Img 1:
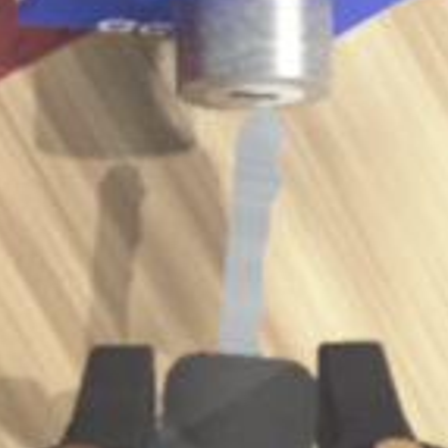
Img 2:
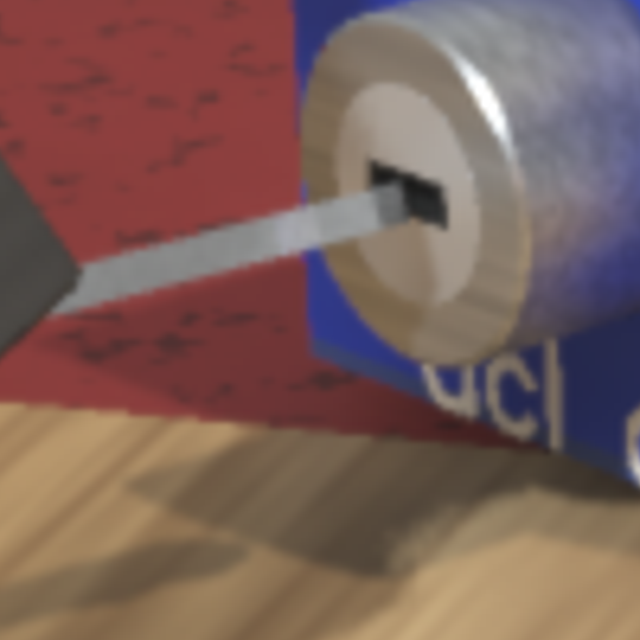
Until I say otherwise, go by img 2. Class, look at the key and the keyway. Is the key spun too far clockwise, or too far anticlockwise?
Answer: anticlockwise

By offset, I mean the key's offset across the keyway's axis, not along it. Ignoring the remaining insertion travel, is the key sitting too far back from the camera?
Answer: No.

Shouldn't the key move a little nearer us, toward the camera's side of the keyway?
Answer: No

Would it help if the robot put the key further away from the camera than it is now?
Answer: Yes

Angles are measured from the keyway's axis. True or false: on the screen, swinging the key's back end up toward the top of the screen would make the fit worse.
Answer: True

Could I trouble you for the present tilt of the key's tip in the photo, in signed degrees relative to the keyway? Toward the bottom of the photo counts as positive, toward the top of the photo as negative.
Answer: +2°

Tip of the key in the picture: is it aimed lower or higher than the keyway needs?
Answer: lower

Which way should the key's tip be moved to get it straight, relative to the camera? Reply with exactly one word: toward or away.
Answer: away
